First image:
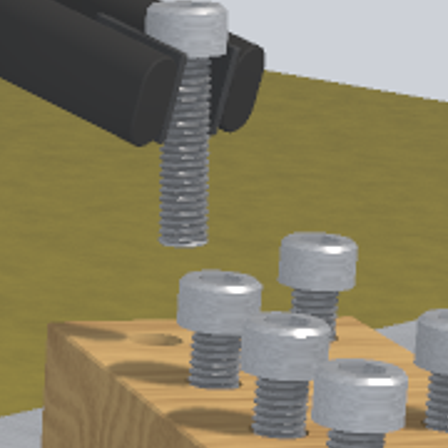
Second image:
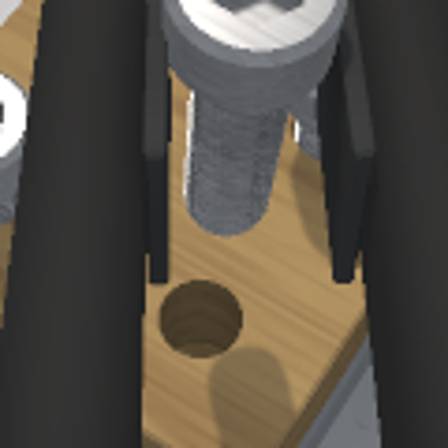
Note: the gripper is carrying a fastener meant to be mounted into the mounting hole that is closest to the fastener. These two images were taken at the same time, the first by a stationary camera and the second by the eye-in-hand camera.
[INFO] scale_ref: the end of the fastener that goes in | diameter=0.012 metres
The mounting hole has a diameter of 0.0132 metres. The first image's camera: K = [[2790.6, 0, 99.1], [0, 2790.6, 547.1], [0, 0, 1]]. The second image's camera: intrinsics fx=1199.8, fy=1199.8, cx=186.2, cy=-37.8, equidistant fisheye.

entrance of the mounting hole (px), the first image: (155, 339)
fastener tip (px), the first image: (183, 242)
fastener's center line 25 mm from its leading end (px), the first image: (184, 136)
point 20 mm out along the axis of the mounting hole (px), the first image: (161, 257)
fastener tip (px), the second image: (225, 198)
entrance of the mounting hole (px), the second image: (200, 318)
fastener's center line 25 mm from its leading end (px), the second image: (237, 117)
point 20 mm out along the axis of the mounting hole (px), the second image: (202, 270)
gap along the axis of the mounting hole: 25.5 mm
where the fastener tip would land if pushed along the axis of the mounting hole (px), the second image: (221, 267)
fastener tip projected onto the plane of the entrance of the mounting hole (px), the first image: (176, 348)

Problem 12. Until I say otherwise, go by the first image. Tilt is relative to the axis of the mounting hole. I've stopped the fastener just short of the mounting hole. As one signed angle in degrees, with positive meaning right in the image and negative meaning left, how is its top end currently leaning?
-3°

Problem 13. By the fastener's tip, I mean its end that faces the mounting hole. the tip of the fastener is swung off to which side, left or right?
right

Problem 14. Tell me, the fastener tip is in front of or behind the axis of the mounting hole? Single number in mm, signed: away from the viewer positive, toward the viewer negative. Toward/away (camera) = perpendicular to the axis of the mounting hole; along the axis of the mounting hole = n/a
-7.8

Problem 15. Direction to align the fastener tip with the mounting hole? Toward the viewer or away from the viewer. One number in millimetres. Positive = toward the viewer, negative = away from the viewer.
-7.8

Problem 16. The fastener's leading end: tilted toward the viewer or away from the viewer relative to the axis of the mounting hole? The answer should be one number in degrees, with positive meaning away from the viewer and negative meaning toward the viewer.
0

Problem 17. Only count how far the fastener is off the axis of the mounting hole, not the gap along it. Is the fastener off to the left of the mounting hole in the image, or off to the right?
It's off to the right.

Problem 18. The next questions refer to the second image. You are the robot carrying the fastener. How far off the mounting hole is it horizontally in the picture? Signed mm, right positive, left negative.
+2.8 mm

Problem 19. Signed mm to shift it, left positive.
2.8 mm
